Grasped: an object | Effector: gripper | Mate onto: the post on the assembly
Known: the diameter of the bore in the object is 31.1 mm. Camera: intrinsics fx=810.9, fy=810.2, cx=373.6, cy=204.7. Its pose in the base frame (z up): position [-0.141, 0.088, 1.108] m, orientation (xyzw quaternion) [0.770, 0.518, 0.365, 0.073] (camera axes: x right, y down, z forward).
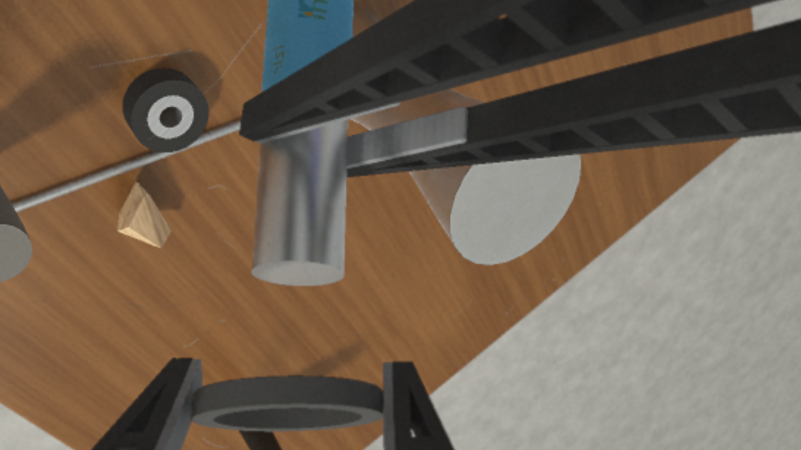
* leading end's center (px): [288, 393]
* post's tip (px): [297, 274]
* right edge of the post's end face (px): [343, 275]
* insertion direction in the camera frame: [0.01, -0.94, 0.35]
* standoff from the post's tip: 28 mm
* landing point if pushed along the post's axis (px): [295, 267]
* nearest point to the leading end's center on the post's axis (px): [291, 396]
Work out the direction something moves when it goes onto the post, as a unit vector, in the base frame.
[-0.47, 0.53, -0.70]
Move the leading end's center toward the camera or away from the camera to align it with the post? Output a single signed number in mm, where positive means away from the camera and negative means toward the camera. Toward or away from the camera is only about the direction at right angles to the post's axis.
5
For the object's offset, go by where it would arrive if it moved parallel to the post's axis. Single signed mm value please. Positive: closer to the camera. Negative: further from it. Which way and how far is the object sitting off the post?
5
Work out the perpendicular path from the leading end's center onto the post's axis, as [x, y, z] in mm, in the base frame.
[4.6, 0.6, -2.6]
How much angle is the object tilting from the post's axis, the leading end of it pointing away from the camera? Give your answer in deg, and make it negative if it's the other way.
2
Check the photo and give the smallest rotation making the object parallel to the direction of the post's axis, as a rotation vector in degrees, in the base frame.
[3, 2, 0]
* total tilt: 3°
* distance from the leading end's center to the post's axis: 5 mm
